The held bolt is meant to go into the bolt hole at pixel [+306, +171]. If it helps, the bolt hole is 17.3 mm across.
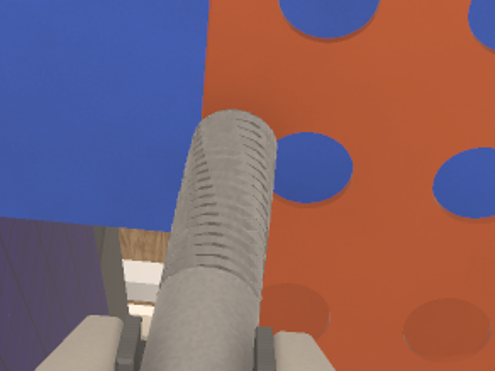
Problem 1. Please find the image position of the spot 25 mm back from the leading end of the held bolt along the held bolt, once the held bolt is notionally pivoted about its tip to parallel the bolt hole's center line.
(228, 227)
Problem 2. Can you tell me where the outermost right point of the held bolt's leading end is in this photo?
(273, 146)
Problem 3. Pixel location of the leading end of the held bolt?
(234, 143)
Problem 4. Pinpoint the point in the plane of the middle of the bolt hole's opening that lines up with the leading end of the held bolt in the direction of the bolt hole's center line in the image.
(234, 142)
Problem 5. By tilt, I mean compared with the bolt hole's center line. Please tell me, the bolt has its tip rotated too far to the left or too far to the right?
Too far to the right.
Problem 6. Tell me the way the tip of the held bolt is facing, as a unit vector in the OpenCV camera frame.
[0.14, -0.50, 0.86]
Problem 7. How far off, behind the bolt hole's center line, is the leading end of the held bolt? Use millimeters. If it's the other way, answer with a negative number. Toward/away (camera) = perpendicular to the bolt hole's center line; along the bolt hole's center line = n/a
-6.0
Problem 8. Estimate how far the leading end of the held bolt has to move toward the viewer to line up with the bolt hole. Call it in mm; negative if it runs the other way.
-6.0
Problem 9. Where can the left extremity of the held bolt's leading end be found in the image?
(195, 141)
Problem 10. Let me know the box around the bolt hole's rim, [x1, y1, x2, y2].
[259, 132, 353, 208]
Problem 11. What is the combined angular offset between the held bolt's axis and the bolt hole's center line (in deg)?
2.8°
